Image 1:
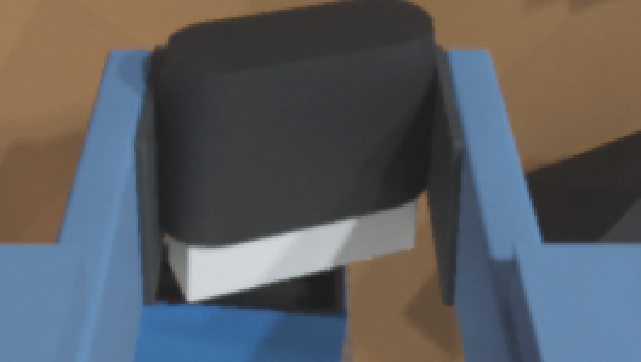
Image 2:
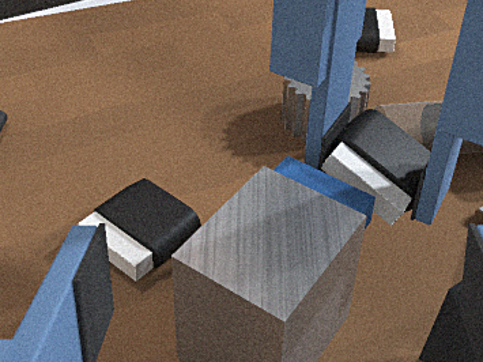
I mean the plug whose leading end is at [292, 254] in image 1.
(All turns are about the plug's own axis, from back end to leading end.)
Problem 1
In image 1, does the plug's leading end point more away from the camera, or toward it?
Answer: away
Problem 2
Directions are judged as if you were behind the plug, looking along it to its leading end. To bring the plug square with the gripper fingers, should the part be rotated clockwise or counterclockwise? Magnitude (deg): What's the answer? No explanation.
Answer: clockwise, 22.3°
